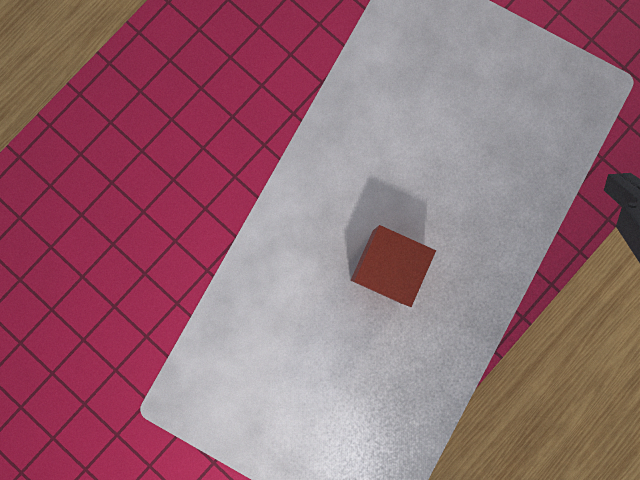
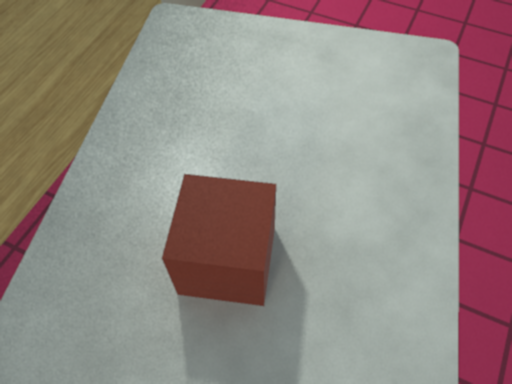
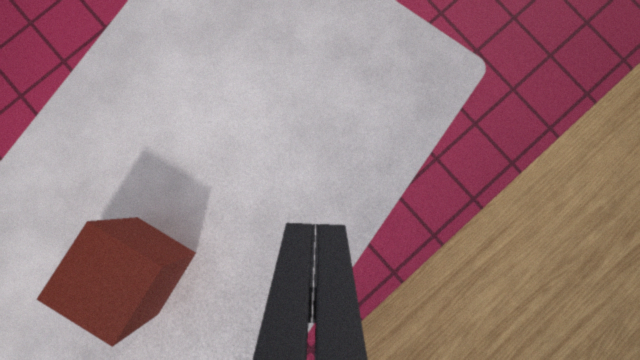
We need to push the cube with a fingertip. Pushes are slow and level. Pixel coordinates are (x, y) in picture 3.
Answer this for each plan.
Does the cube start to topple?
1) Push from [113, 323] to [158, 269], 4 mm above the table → No.
